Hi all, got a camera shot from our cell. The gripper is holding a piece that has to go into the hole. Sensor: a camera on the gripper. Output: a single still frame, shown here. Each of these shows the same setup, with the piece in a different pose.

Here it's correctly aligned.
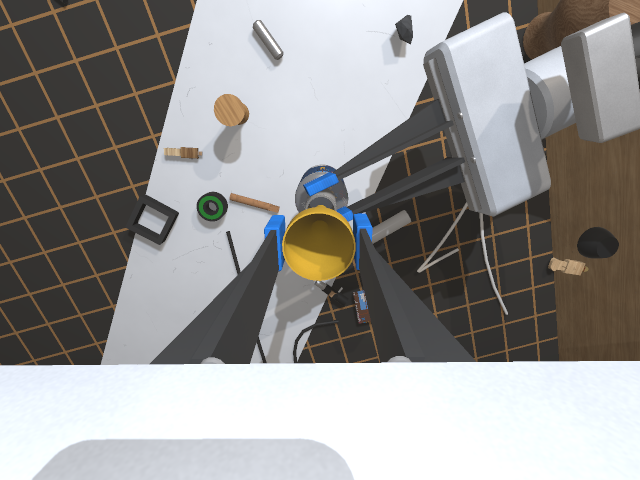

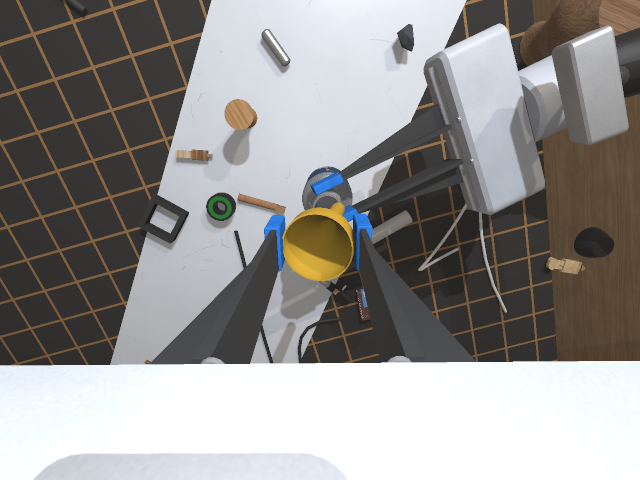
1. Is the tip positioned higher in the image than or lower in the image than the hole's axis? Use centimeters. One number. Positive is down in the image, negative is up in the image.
-0.41
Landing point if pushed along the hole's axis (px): (337, 203)
